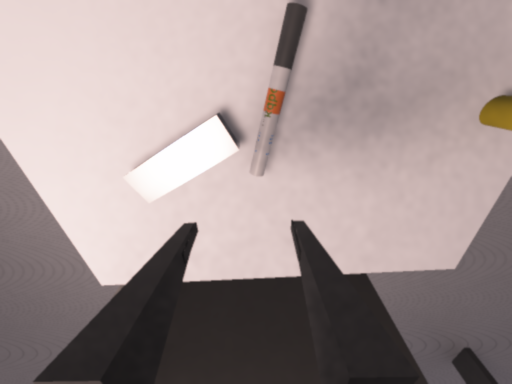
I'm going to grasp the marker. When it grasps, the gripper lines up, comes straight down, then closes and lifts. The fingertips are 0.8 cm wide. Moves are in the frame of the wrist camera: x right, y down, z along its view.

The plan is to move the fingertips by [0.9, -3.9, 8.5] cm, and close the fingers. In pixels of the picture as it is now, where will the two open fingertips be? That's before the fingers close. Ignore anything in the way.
[228, 178] and [286, 176]

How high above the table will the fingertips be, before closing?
0.8 cm

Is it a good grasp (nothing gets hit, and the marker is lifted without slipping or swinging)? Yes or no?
No

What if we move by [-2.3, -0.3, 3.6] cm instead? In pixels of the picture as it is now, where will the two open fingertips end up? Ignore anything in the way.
[182, 215] and [256, 214]

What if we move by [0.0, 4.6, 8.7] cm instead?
[220, 254] and [277, 253]

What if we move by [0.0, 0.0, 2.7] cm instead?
[207, 220] and [285, 219]

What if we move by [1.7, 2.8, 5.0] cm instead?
[231, 247] and [299, 245]

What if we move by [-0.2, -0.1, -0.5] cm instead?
[192, 226] and [288, 224]

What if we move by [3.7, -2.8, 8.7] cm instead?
[253, 187] and [310, 186]

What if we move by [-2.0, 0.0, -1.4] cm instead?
[158, 230] and [261, 228]

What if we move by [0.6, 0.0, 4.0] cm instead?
[217, 218] and [289, 217]
